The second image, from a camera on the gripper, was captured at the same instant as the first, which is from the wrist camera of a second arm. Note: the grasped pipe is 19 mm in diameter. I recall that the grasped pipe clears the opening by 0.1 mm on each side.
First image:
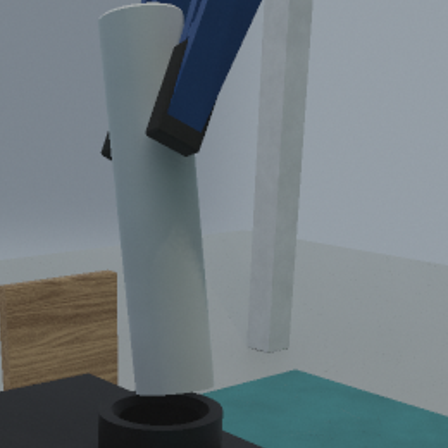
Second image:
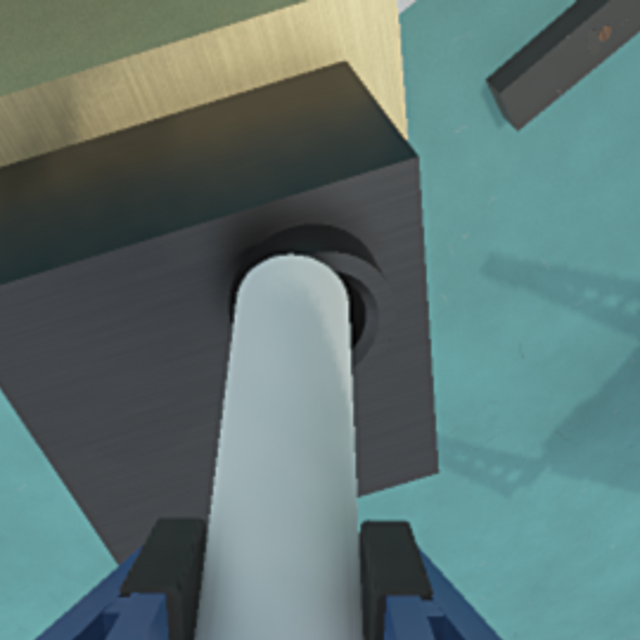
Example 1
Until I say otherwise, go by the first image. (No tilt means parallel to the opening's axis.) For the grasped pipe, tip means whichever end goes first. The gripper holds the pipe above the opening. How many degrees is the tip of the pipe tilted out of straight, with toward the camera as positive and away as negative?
+12°
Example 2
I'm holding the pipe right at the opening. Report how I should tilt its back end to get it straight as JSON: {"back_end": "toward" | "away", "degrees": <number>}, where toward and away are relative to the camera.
{"back_end": "toward", "degrees": 12}
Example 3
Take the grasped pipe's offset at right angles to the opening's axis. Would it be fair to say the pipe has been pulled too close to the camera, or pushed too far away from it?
pushed
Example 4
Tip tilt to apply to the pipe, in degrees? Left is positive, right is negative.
+6°
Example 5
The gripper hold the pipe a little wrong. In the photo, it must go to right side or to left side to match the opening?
Left side
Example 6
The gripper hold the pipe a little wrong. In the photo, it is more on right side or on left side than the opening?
Right side
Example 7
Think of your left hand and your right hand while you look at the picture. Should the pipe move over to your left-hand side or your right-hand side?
It should move over to the left-hand side.
